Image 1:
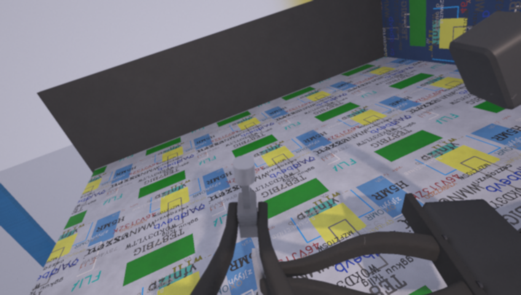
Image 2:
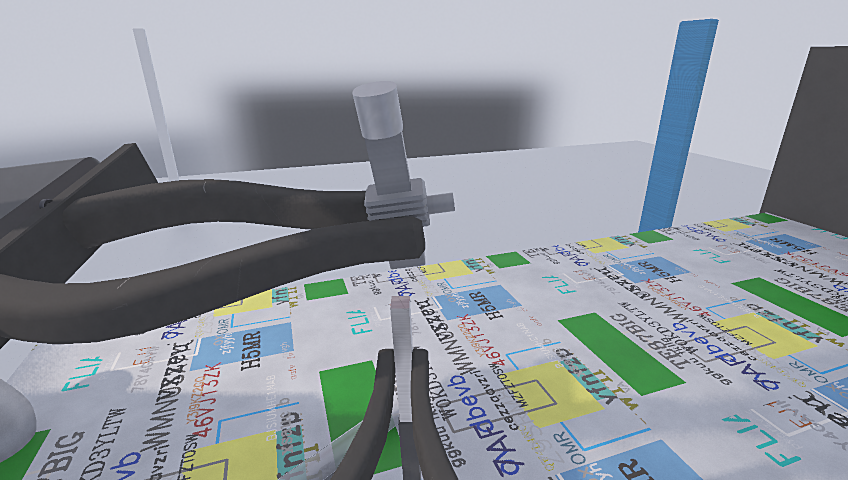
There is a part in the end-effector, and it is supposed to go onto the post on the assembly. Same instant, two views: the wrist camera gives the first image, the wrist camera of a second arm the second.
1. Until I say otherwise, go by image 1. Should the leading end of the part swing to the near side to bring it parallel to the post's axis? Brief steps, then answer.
If it were straight, the part would be seen about 44° from end-on
It's seen about 37° from end-on
Its rear end leans 44 - 37 = 7° to the near side, so its leading end points to the far side
Answer: Yes
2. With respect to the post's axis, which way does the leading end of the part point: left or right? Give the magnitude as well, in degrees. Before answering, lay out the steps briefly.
Leading end at [249, 230]
50 mm back along its center line: [244, 166]
If it were straight, that would be at [237, 160]
The difference has a component of 5.8 px right
At about 2.0 px/mm, that's 5.8 / 2.0 = 2.9 mm
Its rear end leans asin(2.9 / 50) = 3° that way, so its leading end points left
Answer: 3° left
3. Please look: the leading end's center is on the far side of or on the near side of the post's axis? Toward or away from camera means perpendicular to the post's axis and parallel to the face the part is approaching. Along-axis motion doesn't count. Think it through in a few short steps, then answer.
Image 1: leading end at [249, 230], post at [256, 252]
Image 2: leading end at [407, 256], post at [400, 301]
Let g be the gap along the axis, d the offset away from image 1's camera, and s the offset to the right in image 1
s ≈ -2.1 mm
In image 1 it looks 12.9 mm out along the axis: 0.64 g + 0.77 d + 0.01 s = 12.9
In image 2 it looks 3.4 mm across the axis (right is positive): 1.0 d + 0.07 s = 3.4
Solving: g = 15.9 mm, d = 3.5 mm
Answer: Far side
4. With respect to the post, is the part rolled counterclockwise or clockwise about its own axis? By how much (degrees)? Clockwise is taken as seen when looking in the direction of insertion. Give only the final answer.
3° counterclockwise
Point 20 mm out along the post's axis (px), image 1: [252, 229]
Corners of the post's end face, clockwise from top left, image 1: [251, 248], [261, 247], [261, 256], [251, 256]
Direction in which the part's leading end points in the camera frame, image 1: [0.03, 0.81, 0.59]
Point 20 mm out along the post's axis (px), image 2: [396, 251]
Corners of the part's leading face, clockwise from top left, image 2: [391, 248], [424, 243], [425, 265], [390, 270]
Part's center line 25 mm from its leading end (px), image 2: [394, 187]
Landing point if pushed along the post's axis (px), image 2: [410, 296]
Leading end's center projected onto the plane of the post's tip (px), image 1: [252, 248]
